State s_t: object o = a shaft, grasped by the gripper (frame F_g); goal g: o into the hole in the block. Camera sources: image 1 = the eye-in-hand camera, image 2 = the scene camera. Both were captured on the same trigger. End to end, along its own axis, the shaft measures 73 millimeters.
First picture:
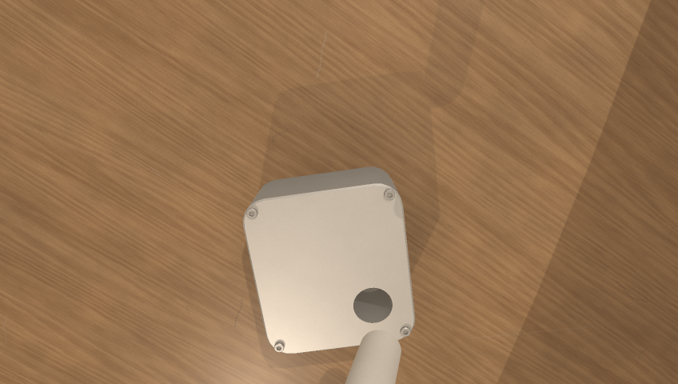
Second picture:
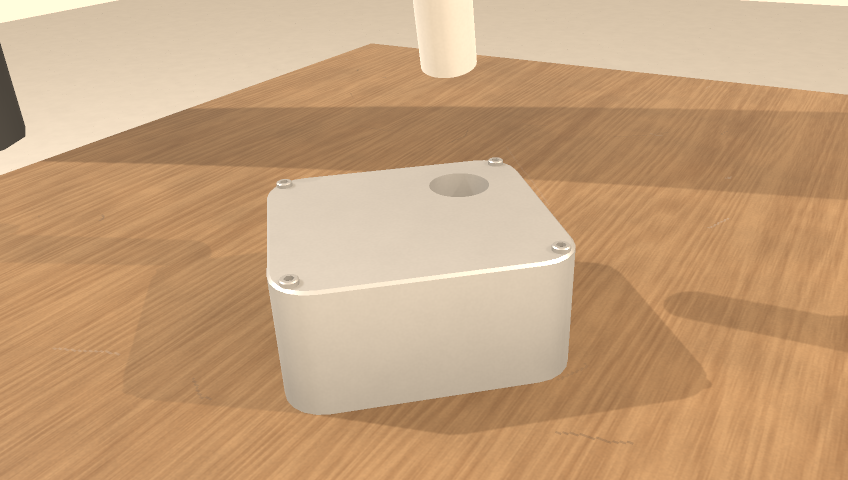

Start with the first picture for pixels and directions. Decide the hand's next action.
Tilt the shaft's rear end 12.8° right and 7.1° farther from the camera, pivoting on its leading end. Move the shaft 2 mm farther from the camera. Then push it straight in.
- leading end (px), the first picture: [380, 349]
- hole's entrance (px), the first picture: [372, 305]
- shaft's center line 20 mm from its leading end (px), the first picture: [371, 378]
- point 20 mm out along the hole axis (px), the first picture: [376, 329]
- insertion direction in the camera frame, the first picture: [0.00, -0.26, 0.97]
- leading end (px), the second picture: [448, 63]
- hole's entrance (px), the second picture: [459, 184]
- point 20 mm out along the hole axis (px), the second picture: [458, 122]
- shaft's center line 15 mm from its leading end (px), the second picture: [444, 13]
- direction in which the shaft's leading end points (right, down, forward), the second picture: [0.11, 0.74, 0.66]
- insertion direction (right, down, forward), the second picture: [0.04, 0.89, 0.46]
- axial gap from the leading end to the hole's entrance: 37 mm
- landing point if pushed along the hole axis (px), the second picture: [451, 185]
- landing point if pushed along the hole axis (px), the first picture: [373, 300]

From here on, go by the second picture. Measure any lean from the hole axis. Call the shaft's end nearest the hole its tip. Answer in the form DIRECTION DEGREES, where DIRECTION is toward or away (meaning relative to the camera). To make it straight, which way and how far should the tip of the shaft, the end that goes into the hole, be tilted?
toward 14.2

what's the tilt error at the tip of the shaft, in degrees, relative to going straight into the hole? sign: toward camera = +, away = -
-14.2°

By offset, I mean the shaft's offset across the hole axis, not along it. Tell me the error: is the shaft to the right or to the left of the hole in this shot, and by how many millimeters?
To the left, 2 millimeters

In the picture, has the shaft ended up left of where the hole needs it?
Yes
